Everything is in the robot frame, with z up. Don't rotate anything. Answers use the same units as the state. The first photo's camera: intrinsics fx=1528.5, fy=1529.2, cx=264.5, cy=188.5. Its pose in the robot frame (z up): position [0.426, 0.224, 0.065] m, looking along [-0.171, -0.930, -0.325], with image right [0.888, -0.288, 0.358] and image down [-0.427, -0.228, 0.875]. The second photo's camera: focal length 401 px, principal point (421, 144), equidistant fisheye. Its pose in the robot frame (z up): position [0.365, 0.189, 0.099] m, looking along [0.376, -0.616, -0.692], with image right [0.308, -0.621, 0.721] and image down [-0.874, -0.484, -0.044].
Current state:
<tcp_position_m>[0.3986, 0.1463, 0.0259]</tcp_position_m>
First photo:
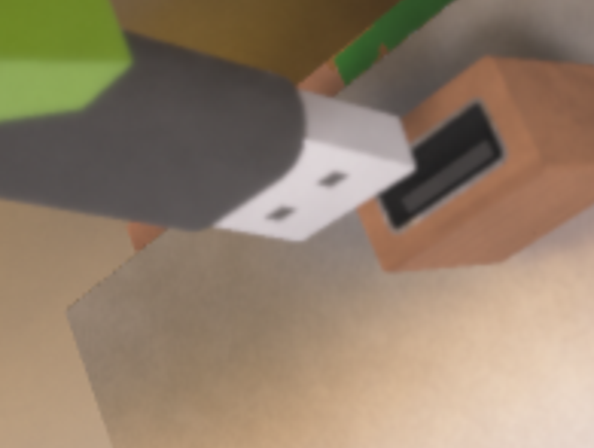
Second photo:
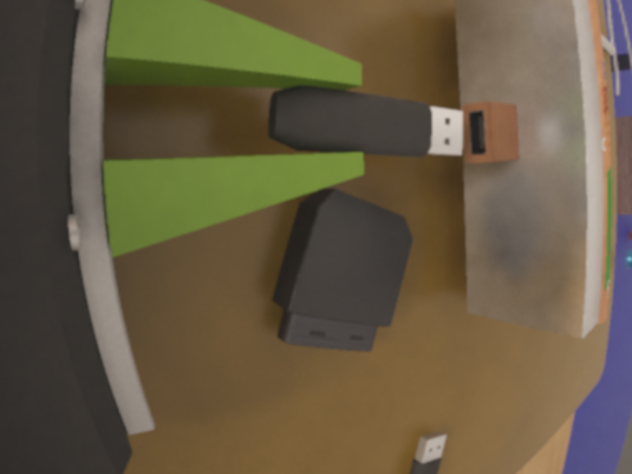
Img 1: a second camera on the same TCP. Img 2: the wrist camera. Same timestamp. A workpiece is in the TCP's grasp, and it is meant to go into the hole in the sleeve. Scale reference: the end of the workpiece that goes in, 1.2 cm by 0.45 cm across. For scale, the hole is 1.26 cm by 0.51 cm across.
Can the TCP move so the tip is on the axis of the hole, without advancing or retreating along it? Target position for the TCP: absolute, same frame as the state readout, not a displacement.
[0.3989, 0.1465, 0.0251]
